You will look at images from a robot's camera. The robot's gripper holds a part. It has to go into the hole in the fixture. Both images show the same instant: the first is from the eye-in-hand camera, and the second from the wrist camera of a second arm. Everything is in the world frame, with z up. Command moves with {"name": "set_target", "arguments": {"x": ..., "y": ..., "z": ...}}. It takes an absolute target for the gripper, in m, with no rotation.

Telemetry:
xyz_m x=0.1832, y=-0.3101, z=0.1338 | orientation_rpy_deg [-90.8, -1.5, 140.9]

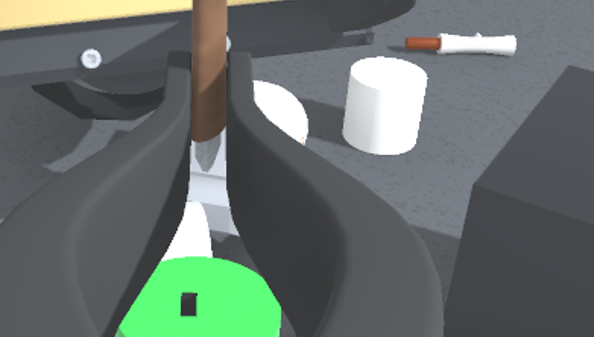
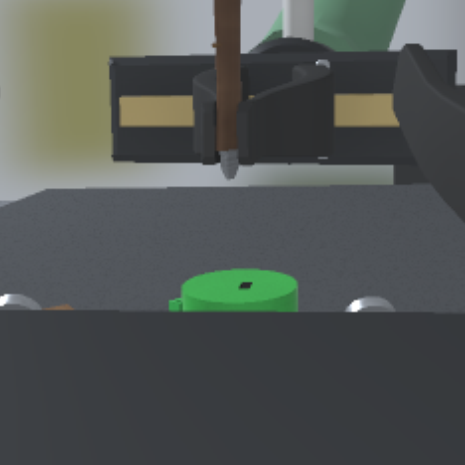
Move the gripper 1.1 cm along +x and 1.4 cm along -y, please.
{"name": "set_target", "arguments": {"x": 0.1942, "y": -0.3241, "z": 0.1338}}
